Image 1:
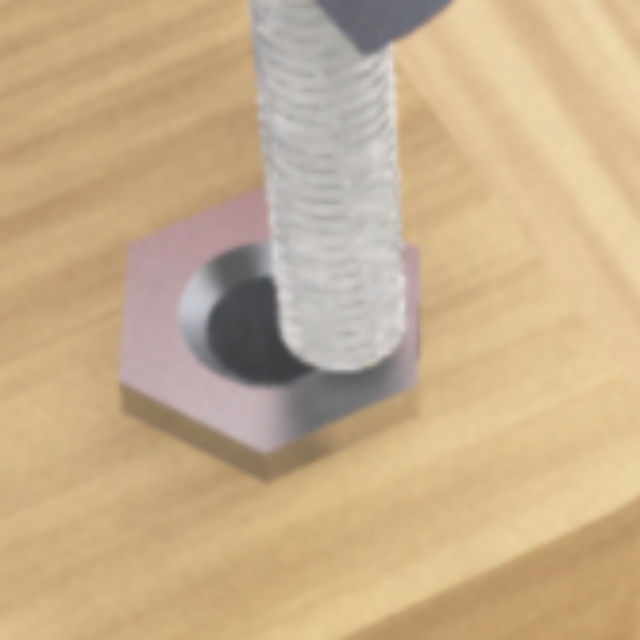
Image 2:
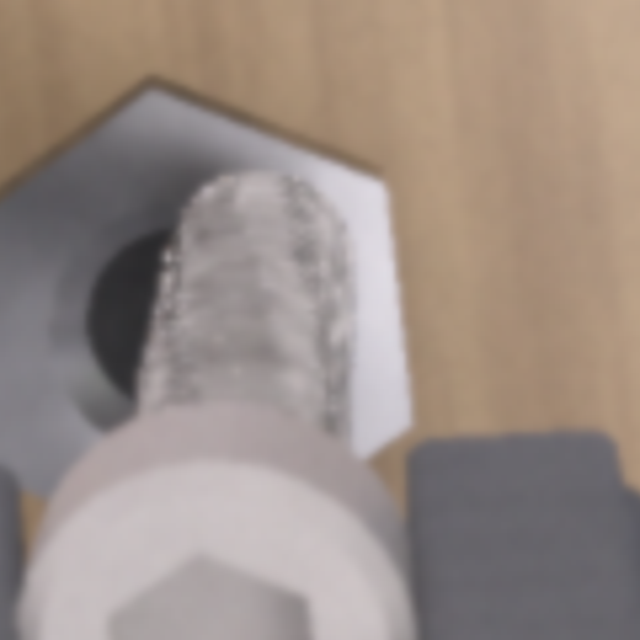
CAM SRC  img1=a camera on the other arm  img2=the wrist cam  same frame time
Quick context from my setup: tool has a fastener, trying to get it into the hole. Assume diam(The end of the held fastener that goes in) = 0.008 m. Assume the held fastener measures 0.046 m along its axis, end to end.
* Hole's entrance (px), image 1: [271, 313]
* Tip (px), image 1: [343, 323]
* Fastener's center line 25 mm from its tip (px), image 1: [321, 32]
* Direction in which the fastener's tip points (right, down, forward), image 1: [0.04, 0.53, 0.84]
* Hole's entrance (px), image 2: [183, 331]
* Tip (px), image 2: [261, 257]
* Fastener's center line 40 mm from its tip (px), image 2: [222, 592]
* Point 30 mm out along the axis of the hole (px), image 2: [192, 563]
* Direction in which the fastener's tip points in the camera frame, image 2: [0.10, -0.24, 0.97]
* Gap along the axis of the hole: 1.2 mm
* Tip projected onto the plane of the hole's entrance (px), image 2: [260, 250]
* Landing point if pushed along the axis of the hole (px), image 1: [343, 336]

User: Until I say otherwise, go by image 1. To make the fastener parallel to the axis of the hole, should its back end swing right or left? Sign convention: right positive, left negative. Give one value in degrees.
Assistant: 2

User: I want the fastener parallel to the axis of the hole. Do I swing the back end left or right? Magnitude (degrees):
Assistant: Right, 2°

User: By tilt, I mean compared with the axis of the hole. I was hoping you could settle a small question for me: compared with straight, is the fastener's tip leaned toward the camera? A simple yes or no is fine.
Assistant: Yes

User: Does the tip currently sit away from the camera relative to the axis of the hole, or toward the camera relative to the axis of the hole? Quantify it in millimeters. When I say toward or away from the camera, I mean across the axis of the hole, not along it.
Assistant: Toward, 1.9 mm
